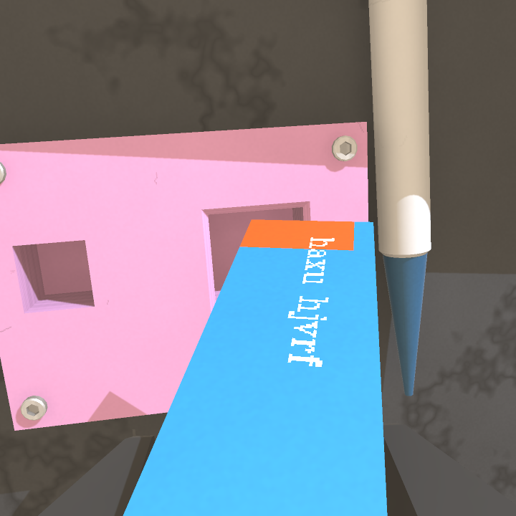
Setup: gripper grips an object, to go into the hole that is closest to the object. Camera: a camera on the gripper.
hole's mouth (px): (259, 258)
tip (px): (311, 271)
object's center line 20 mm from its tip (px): (299, 345)
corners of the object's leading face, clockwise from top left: (251, 219), (373, 221), (367, 320), (259, 314)
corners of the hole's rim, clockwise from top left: (208, 215), (304, 207), (308, 299), (216, 308)
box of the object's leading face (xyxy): [251, 219, 373, 320]
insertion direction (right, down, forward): [-0.12, -0.21, 0.97]
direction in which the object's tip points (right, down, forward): [0.18, -0.51, 0.84]
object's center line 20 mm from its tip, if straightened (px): (344, 305)
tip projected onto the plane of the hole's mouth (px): (287, 246)
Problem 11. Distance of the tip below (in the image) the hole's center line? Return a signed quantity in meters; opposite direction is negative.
-0.0026
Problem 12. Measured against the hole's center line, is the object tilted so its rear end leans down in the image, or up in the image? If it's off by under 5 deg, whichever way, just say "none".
down
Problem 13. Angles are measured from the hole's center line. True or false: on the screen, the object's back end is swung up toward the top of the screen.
False
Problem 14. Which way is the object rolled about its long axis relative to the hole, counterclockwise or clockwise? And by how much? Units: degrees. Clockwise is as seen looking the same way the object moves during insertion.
0 deg
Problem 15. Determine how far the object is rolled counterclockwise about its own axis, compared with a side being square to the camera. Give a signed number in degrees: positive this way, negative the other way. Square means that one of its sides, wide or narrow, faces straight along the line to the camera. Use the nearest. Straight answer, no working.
8
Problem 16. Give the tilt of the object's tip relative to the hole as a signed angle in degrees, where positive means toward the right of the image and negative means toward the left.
+17°
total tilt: 26 deg
